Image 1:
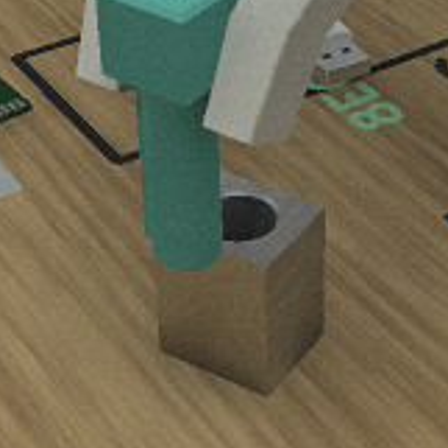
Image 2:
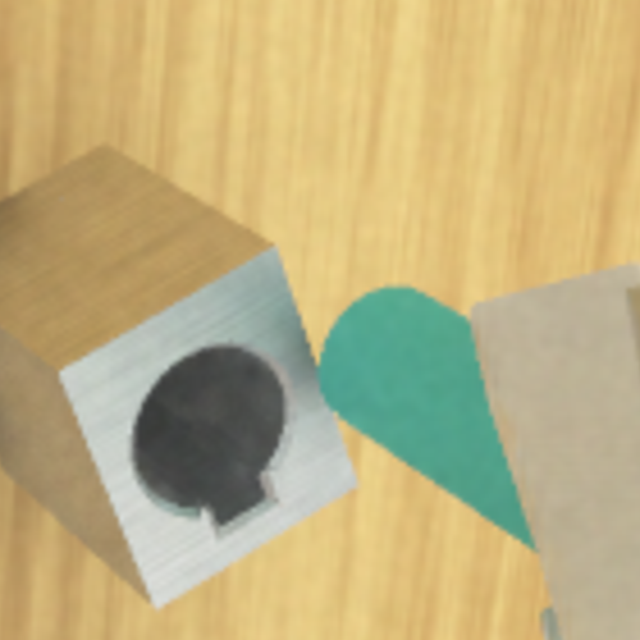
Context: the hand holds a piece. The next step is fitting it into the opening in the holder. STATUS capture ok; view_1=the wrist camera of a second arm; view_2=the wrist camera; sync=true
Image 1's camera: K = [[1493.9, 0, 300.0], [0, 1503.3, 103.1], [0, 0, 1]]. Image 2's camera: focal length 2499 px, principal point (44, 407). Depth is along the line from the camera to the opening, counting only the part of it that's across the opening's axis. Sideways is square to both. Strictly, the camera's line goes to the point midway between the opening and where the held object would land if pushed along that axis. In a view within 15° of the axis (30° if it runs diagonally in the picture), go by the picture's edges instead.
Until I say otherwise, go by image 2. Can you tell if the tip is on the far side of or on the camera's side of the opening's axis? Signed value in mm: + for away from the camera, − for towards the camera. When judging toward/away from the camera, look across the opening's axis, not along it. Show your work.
Image 2: tip at (378, 353), opening at (214, 431)
Image 1: tip at (187, 252), opening at (238, 215)
Let g be the gap along the axis, d the offset away from image 2's camera, and s the offset downward in image 2
s ≈ -12.1 mm
In image 2 it looks 6.5 mm out along the axis: 0.6 g + 0.8 d + 0.04 s = 6.5
In image 1 it looks -5.8 mm out along the axis: 0.8 g + 0.05 d + 0.6 s = -5.8
Solving: g = 1.3 mm, d = 7.7 mm
Answer: 7.7
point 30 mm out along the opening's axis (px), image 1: (234, 67)
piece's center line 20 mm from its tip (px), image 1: (182, 152)
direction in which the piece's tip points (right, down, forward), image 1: [0.00, 0.84, 0.54]
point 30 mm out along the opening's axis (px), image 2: (430, 593)
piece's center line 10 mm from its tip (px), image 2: (450, 398)
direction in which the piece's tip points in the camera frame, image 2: [-0.43, -0.36, 0.83]
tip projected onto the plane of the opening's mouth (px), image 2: (368, 347)
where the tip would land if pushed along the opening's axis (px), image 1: (188, 258)
